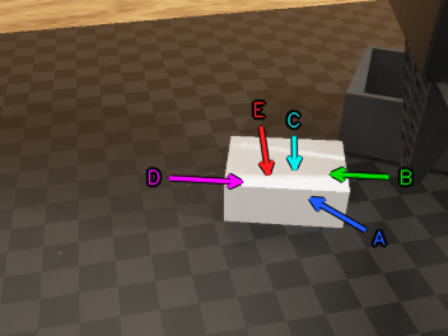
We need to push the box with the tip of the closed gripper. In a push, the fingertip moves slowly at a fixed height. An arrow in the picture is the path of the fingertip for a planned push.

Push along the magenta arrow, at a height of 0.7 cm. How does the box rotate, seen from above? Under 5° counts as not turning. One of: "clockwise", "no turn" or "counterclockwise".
no turn
